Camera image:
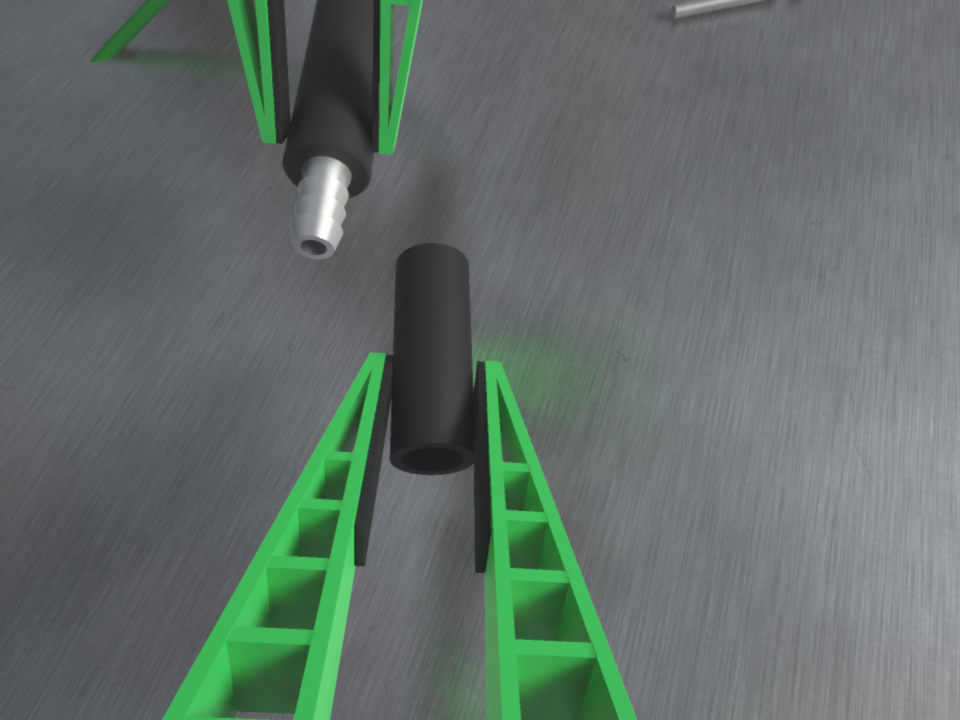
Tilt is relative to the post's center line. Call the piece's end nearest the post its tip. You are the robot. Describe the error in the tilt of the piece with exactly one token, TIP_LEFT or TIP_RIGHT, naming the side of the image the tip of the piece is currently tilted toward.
TIP_LEFT
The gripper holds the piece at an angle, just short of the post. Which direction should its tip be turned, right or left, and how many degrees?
Right, 3.4 degrees
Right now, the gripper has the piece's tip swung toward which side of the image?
Left
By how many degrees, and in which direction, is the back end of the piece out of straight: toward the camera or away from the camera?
3.9°, toward the camera
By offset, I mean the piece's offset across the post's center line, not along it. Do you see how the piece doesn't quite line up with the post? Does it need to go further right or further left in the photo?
It needs to go further left.
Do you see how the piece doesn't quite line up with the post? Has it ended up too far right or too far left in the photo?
It's ended up too far right.
